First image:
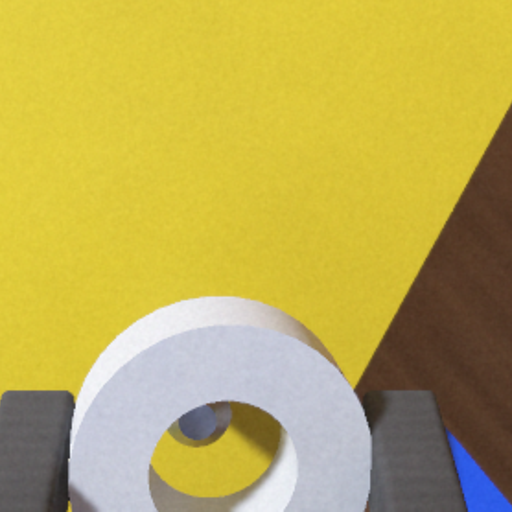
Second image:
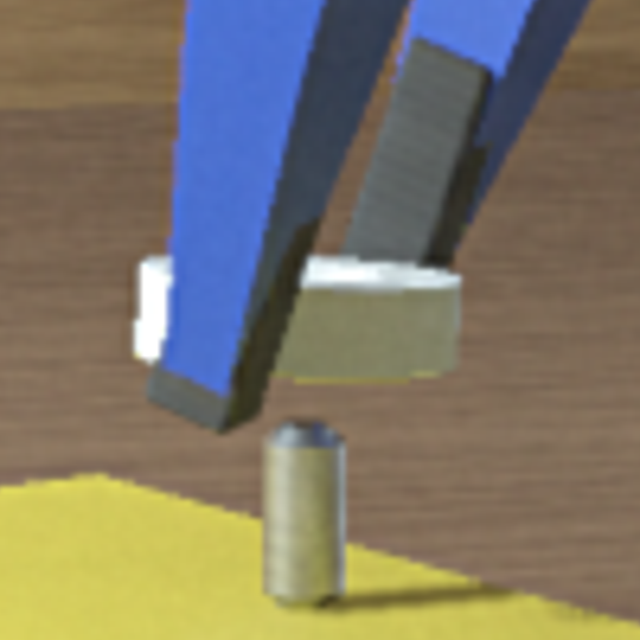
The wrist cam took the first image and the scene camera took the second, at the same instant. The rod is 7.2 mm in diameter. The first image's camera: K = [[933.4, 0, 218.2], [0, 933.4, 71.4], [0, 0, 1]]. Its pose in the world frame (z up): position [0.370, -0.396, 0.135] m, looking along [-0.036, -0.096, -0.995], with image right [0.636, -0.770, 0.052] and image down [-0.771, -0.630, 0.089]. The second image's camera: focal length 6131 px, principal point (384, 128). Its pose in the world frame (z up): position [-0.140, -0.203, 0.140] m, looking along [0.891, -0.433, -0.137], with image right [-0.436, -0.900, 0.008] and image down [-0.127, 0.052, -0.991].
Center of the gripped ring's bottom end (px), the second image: (297, 361)
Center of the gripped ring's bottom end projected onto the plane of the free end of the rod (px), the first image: (211, 408)
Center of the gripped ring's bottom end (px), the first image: (213, 432)
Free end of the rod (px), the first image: (197, 421)
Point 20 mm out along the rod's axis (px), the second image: (305, 196)
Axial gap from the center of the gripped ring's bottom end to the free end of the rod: 0.52 cm
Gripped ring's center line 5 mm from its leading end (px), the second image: (300, 304)
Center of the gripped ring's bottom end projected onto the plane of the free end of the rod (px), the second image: (296, 419)
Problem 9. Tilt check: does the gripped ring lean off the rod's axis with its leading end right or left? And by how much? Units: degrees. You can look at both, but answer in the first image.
Left, 4°
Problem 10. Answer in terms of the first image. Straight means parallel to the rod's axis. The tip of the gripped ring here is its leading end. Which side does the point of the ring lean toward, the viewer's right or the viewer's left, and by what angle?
The viewer's left, 4°
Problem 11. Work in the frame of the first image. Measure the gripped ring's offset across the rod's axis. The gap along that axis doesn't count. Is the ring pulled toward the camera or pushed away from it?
pulled
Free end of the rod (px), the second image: (304, 423)
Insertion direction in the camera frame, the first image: [-0.05, -0.09, 0.99]
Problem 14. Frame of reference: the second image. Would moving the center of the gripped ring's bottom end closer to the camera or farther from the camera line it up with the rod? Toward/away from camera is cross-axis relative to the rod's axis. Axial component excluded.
Closer
